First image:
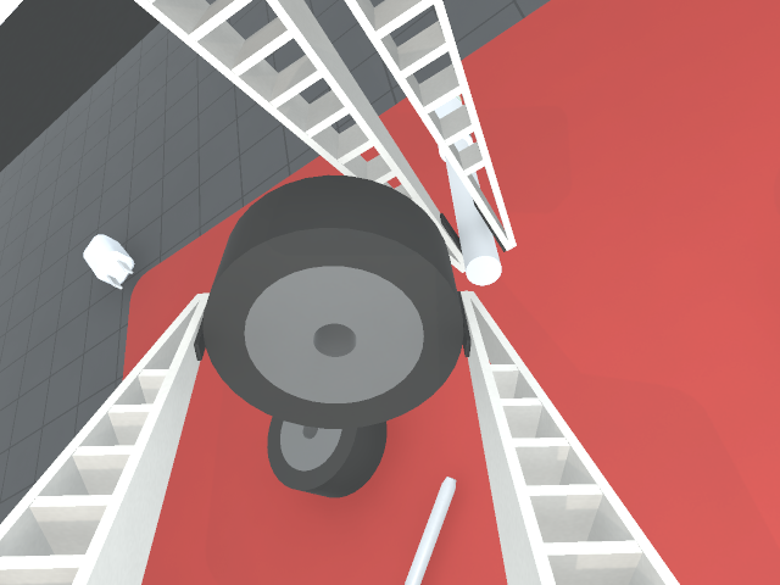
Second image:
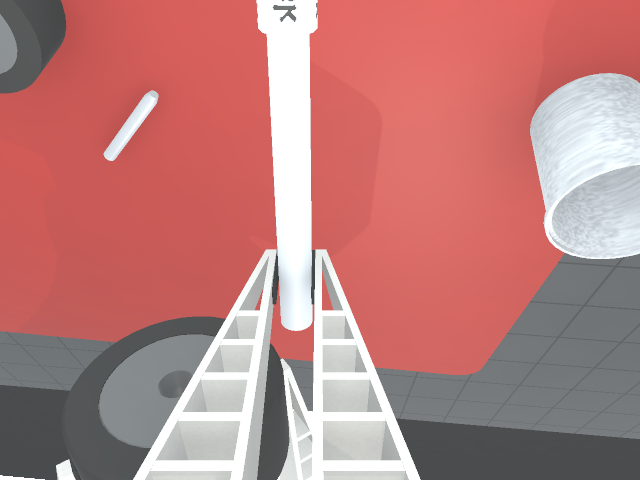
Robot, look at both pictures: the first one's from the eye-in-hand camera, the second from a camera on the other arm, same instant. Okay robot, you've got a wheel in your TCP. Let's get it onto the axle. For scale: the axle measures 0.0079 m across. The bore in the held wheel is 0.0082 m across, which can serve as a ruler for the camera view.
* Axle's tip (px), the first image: [483, 270]
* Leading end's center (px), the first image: [338, 277]
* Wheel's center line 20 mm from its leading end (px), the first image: [335, 336]
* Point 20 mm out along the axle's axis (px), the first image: [496, 327]
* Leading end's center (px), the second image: [176, 383]
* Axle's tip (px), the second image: [296, 320]
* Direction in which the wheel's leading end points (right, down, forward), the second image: [-0.03, -0.85, -0.52]
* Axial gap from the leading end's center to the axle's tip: 4 mm
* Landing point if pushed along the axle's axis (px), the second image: [173, 371]
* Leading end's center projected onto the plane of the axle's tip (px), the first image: [339, 267]
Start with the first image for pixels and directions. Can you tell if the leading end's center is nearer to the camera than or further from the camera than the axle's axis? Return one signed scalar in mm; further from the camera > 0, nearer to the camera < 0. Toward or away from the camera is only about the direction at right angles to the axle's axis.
-3
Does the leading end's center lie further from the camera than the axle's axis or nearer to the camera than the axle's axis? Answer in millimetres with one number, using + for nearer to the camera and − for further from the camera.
3
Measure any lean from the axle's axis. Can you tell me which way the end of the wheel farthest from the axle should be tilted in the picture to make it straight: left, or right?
Left
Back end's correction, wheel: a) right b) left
b
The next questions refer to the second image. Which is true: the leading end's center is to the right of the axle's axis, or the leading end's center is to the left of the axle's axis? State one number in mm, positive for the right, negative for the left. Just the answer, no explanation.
-30
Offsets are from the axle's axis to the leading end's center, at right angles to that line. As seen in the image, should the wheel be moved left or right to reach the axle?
Right
